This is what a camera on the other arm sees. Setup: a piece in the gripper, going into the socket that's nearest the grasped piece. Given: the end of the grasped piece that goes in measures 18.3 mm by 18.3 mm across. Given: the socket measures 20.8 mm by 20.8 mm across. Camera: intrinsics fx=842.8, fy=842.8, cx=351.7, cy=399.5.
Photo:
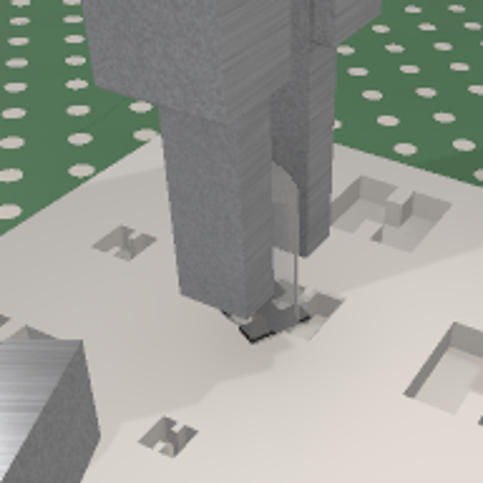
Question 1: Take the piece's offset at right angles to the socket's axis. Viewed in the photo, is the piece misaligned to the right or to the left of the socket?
Left

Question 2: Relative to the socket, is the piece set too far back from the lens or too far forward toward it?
Too far forward toward the lens, 13.7 mm.

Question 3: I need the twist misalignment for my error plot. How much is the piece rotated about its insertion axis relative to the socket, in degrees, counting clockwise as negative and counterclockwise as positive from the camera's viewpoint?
-27°

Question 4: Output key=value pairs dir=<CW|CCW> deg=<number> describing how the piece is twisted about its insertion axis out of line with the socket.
dir=CW deg=27

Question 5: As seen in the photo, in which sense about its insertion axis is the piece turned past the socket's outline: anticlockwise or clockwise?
clockwise

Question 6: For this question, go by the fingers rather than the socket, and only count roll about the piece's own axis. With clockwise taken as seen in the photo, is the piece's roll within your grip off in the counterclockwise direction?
No
